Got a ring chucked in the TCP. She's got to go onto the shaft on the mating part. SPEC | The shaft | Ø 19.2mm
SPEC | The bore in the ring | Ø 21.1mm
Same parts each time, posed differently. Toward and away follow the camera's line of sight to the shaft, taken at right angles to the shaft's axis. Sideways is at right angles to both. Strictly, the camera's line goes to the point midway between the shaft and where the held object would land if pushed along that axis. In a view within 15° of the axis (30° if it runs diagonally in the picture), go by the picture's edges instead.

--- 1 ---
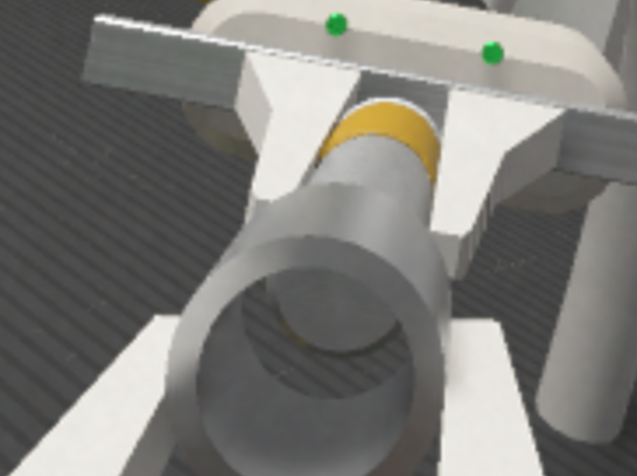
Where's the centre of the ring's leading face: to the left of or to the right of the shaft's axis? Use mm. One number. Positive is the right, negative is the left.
0
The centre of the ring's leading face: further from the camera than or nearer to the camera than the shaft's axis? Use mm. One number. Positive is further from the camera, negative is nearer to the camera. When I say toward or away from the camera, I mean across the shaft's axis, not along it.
0
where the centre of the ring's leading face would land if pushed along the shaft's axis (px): (342, 278)

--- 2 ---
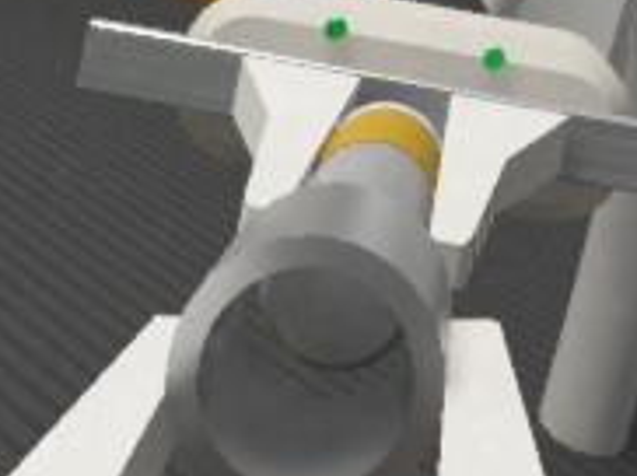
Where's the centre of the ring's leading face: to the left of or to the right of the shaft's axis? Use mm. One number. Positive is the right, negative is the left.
0
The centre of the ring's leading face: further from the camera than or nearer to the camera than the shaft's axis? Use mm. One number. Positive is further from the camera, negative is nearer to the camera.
0
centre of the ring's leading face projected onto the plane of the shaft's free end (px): (337, 292)

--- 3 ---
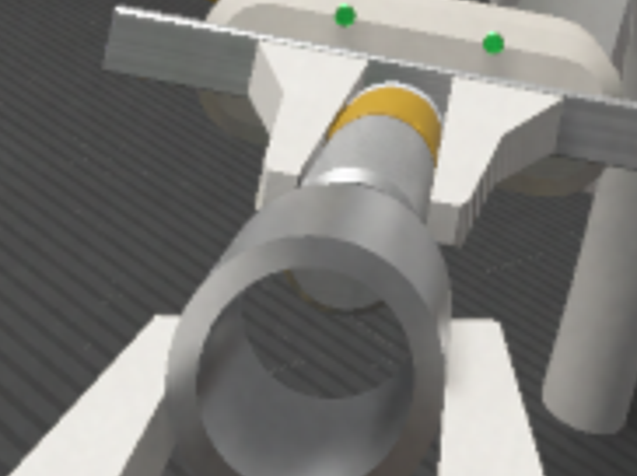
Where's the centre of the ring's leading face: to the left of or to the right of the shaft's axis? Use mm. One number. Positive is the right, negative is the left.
+1
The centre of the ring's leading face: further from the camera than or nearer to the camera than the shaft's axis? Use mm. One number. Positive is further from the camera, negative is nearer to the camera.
0
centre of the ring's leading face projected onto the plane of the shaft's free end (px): (353, 250)
